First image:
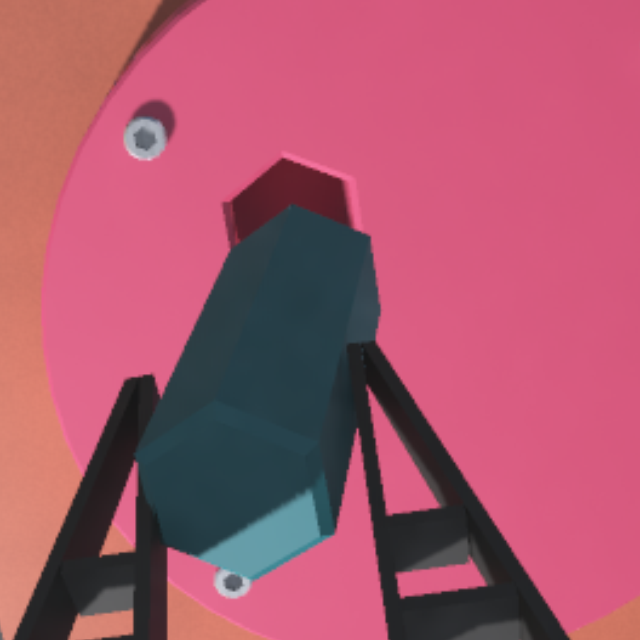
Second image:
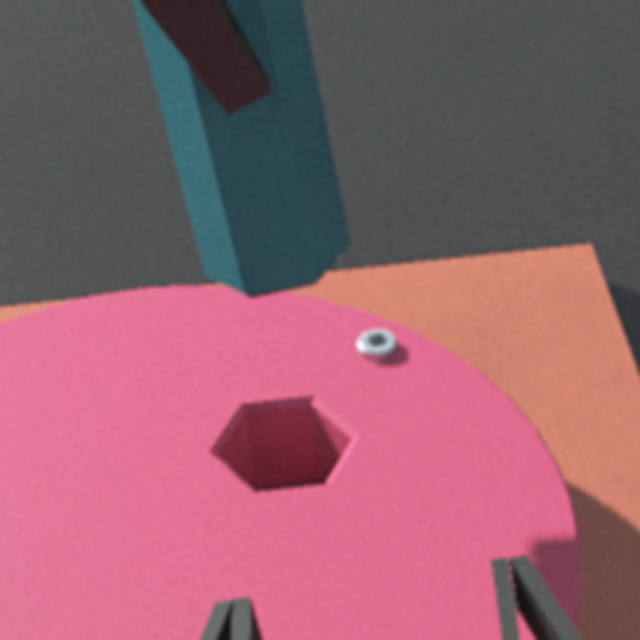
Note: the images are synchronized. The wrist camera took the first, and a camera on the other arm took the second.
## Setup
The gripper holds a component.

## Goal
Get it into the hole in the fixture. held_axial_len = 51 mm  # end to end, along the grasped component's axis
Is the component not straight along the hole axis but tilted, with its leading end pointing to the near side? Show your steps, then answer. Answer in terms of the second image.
If it were straight, the component would be seen about 53° from end-on
It's seen about 66° from end-on
Its back end leans 66 - 53 = 13° to the far side, so its leading end points to the near side
=> Yes
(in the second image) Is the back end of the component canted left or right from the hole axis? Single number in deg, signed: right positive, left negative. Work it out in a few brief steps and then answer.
Leading end at (279, 268)
20 mm back along its center line: (247, 129)
If it were straight, that would be at (269, 141)
The difference has a component of 20.4 px left
At about 7.7 px/mm, that's 20.4 / 7.7 = 2.6 mm
Its back end leans asin(2.6 / 20) = 7° that way, so its leading end points right
=> -7
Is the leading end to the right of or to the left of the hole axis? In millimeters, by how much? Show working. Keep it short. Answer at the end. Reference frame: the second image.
Leading end at (279, 268), hole at (284, 442)
Gap along the axis ≈ 32.8 mm
Pushed straight in, it lands at (294, 442)
Its miss has a component of 10.3 px right
Scale that way ≈ 6.53 px/mm
Offset = 10.3 / 6.53 = 1.6 mm
=> 1.6 mm right
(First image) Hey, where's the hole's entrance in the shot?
(294, 227)
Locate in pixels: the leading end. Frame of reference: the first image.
(307, 276)
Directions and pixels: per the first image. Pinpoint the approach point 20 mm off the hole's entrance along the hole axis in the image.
(302, 262)
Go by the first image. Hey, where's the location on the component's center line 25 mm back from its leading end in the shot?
(276, 370)
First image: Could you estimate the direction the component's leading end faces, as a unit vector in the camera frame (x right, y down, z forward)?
[0.17, -0.50, 0.85]
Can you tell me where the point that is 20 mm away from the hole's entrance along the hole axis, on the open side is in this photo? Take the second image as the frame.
(275, 341)
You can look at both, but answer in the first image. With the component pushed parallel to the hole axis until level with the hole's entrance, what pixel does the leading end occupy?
(293, 217)
